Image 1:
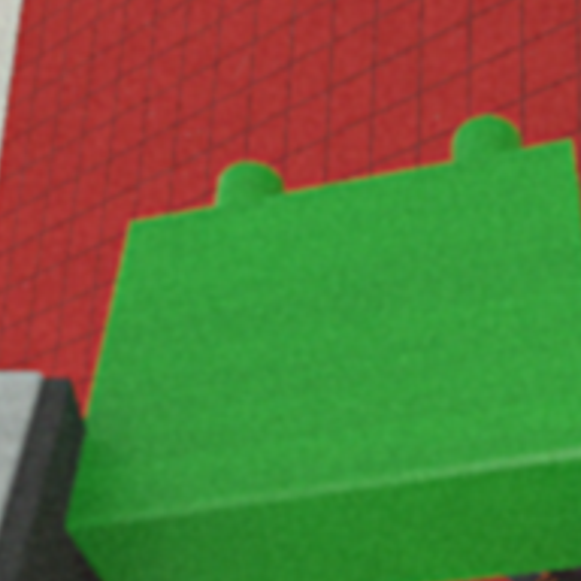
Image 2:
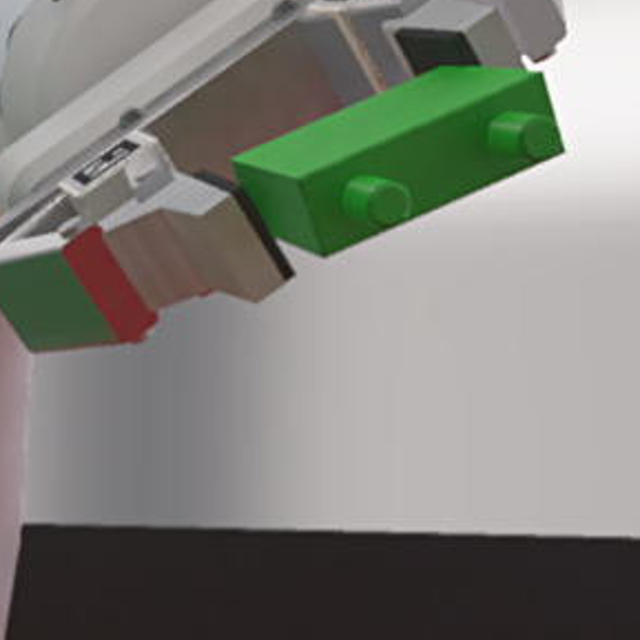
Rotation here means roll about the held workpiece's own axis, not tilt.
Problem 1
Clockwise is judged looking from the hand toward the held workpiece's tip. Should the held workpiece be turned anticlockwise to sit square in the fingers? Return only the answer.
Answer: No
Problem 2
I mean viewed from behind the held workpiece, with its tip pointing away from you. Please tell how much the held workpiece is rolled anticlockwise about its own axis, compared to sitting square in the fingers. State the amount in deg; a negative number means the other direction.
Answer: 12
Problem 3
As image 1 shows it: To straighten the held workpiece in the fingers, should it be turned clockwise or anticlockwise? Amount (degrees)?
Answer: 12° clockwise
